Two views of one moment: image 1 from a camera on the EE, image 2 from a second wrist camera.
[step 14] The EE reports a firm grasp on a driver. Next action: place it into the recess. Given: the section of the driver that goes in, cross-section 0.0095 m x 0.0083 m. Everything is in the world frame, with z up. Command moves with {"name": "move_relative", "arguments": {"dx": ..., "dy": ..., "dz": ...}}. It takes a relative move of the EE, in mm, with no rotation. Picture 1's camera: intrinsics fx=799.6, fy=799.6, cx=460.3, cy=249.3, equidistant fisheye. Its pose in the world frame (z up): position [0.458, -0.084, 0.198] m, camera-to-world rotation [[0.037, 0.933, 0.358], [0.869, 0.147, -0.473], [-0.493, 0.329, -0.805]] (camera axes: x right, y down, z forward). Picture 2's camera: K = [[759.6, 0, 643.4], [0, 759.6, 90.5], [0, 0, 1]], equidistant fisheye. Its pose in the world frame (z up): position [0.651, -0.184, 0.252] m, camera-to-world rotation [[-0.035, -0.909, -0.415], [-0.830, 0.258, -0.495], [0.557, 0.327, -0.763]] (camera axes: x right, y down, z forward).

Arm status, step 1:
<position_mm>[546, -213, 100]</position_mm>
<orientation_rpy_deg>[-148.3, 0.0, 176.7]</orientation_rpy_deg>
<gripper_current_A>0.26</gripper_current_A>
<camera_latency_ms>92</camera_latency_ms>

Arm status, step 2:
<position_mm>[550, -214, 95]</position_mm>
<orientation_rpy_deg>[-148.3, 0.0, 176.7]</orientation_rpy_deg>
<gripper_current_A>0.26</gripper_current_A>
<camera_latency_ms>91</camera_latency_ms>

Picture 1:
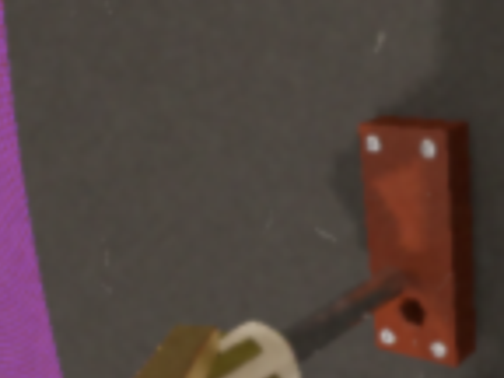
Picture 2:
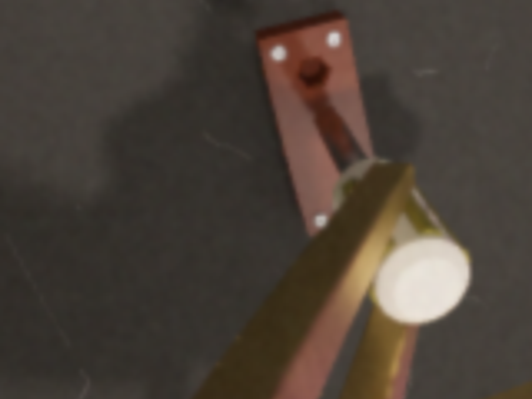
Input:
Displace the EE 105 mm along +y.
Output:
{"name": "move_relative", "arguments": {"dx": 0, "dy": 105, "dz": 0}}

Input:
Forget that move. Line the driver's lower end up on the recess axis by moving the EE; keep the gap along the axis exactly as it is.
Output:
{"name": "move_relative", "arguments": {"dx": 14, "dy": 0, "dz": 0}}
